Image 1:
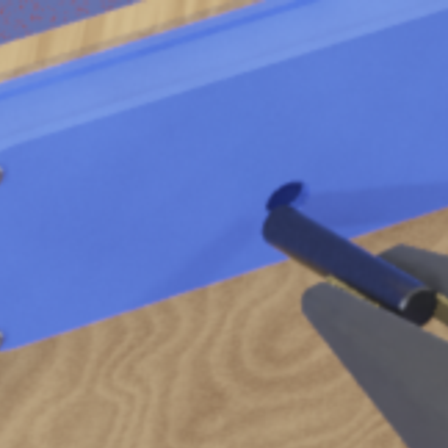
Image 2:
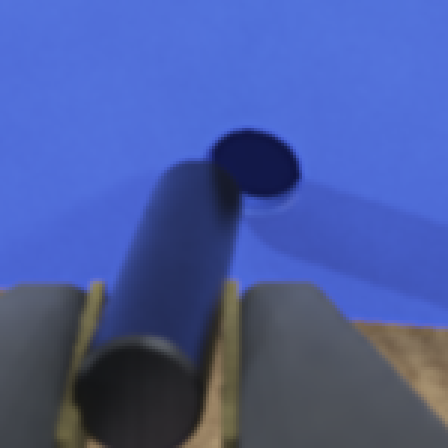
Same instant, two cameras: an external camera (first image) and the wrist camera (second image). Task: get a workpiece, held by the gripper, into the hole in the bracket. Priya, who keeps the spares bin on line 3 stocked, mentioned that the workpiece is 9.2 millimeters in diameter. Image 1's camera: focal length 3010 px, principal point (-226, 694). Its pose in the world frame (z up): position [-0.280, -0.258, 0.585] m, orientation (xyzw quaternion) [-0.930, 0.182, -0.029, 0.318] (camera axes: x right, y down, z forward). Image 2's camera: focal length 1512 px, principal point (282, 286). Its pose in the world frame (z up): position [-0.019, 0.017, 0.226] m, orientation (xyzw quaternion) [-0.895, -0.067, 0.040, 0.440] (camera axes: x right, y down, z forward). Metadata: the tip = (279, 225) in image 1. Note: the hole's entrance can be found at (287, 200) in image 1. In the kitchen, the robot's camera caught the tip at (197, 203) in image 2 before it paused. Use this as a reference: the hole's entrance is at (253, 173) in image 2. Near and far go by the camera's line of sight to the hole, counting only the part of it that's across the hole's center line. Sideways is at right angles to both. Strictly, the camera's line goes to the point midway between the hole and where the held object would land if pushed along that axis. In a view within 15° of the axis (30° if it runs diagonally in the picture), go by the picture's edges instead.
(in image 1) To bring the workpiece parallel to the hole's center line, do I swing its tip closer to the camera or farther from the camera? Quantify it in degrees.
13 degrees closer
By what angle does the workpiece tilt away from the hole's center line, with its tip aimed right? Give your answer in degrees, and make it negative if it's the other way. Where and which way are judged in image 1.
-15
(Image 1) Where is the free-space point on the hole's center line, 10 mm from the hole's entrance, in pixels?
(309, 231)
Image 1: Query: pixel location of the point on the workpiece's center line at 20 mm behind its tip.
(334, 258)
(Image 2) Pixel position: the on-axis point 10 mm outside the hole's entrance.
(235, 230)
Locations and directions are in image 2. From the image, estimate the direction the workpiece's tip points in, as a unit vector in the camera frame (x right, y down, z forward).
[0.03, -0.33, 0.95]
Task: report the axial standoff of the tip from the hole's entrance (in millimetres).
5.4
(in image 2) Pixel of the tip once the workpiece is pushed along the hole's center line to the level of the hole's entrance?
(207, 173)
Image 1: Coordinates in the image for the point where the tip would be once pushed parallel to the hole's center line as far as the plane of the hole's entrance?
(267, 208)
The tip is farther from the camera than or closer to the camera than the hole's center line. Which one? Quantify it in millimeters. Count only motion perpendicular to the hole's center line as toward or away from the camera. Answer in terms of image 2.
1.8 mm farther
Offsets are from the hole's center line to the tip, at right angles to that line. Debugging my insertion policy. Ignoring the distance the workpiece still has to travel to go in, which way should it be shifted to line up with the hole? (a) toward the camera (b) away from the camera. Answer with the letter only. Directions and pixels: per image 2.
a
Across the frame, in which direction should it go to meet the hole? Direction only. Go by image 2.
right
